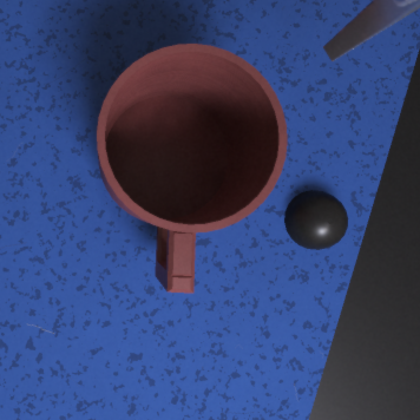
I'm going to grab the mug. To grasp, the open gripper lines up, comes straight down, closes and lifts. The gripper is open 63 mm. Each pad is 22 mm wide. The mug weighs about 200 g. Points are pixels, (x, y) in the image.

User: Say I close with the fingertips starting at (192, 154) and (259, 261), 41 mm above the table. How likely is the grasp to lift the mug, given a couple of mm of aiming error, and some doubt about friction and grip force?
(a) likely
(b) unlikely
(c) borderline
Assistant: a
